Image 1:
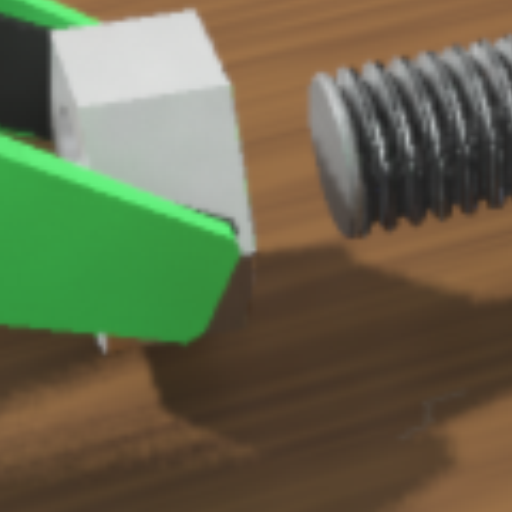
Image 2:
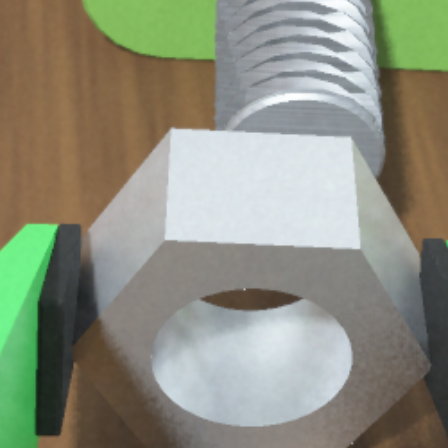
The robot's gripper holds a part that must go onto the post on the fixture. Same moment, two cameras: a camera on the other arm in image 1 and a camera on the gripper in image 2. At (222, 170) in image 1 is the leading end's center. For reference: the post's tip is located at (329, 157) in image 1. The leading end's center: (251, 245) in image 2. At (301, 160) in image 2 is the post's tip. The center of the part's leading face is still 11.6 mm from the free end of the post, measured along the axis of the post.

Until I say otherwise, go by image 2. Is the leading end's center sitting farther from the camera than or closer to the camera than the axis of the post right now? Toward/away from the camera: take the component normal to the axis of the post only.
farther
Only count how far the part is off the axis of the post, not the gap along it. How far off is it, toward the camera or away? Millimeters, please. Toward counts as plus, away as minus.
-2 mm
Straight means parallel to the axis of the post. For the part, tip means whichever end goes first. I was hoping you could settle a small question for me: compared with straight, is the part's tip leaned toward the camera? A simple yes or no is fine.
No
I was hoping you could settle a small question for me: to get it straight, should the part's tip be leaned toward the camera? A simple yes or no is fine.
Yes
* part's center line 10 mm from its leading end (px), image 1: (137, 183)
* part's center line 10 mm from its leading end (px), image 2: (251, 310)
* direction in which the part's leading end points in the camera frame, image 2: [-0.01, -0.65, 0.76]
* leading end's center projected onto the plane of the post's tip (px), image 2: (249, 173)
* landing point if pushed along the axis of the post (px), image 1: (318, 151)
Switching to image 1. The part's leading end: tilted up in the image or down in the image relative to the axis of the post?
down
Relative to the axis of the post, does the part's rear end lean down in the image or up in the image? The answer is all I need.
up
